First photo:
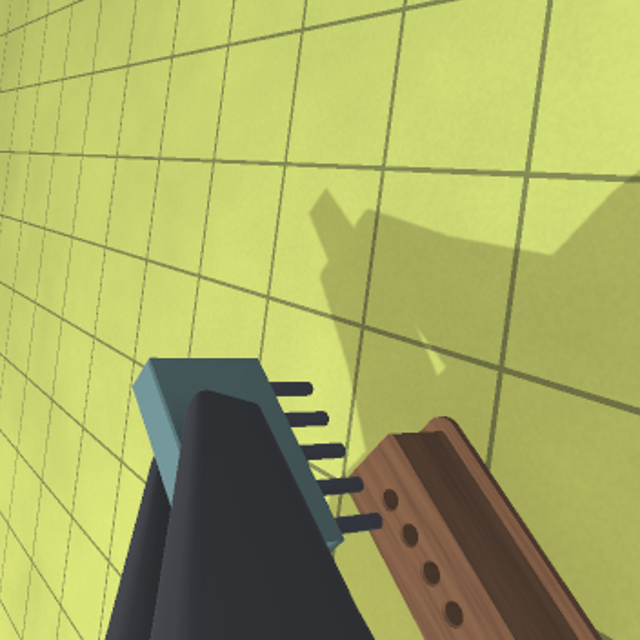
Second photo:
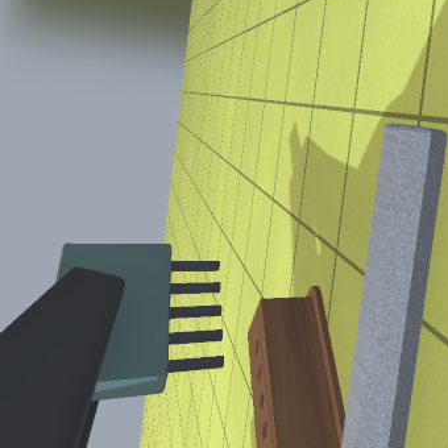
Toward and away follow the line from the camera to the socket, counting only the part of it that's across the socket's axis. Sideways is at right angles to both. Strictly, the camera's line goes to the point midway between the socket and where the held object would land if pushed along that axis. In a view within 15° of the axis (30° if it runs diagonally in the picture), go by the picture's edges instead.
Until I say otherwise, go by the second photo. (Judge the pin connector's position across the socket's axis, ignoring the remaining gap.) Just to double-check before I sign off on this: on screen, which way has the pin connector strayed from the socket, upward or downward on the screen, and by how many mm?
Upward, 16 mm

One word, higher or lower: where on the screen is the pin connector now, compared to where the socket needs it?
higher

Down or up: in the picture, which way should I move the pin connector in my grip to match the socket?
down

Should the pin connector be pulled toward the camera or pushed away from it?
pulled
